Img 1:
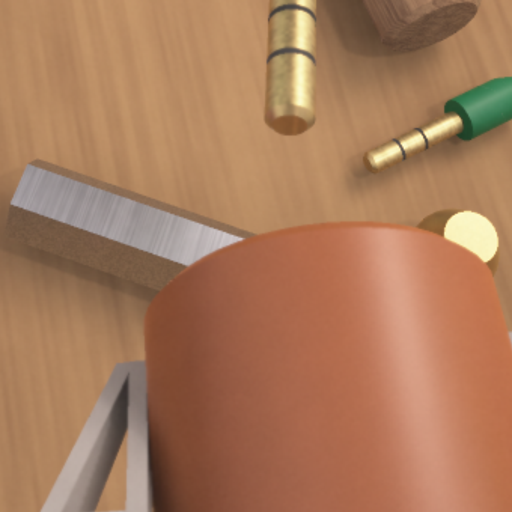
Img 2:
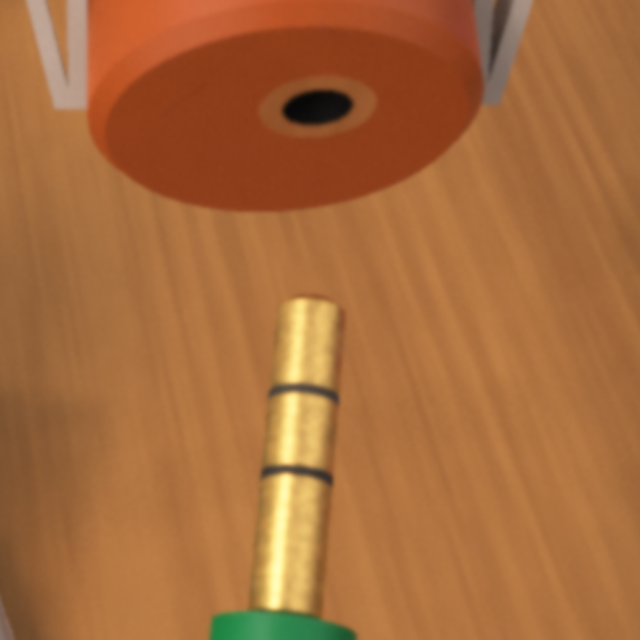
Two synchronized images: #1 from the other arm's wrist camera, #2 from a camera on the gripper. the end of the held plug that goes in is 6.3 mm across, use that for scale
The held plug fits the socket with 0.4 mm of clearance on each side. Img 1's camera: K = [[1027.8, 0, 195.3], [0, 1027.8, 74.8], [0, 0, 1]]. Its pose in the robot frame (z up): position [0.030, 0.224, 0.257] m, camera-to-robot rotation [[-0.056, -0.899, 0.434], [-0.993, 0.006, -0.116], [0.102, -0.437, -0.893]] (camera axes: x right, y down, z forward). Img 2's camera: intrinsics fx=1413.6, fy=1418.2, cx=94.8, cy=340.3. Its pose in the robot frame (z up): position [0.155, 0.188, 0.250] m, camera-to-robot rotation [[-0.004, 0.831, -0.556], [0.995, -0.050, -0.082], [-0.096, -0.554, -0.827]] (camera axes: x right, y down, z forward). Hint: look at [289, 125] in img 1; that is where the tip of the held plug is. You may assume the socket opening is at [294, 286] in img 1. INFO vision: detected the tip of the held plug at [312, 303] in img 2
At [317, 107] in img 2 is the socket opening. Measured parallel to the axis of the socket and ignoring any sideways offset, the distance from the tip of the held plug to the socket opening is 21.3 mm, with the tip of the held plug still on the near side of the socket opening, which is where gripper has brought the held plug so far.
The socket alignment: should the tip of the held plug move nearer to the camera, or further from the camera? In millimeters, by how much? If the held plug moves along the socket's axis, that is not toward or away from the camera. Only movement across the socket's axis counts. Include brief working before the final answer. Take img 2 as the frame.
Img 2: tip at [312, 303], socket at [317, 107]
Img 1: tip at [289, 125], socket at [294, 286]
Let g be the gap along the axis, d the offset away from img 2's camera, and s the offset to the right in img 2
s ≈ -2.0 mm
In img 2 it looks 17.7 mm out along the axis: 0.86 g + 0.51 d = 17.7
In img 1 it looks 19.4 mm out along the axis: 0.9 g - 0.41 d + 0.13 s = 19.4
Solving: g = 21.3 mm, d = -1.2 mm
So: 1.2 mm further

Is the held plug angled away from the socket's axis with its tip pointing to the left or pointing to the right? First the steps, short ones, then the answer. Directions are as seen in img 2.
Tip at [312, 303]
30 mm back along its center line: [283, 627]
If it were straight, that would be at [338, 630]
The difference has a component of 53.9 px to the left
At about 11.9 px/mm, that's 53.9 / 11.9 = 4.5 mm
Its rear end leans asin(4.5 / 30) = 9° that way, so its tip points to the right
So: Right
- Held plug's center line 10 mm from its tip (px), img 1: [291, 63]
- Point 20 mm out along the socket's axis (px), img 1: [272, 138]
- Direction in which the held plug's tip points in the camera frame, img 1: [-0.08, 0.78, -0.62]
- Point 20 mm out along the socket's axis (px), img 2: [333, 294]
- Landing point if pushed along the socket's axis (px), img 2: [296, 103]
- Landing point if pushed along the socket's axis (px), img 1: [314, 281]

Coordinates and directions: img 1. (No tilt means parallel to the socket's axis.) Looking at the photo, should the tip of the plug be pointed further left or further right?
It should be pointed further right.

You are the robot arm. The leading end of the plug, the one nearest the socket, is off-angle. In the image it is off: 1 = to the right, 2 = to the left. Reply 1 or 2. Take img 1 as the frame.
2

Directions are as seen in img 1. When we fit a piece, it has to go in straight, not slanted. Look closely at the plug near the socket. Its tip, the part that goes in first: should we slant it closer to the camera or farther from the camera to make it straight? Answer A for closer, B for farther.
B

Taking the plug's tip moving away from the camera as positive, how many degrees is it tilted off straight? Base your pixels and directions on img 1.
-2°
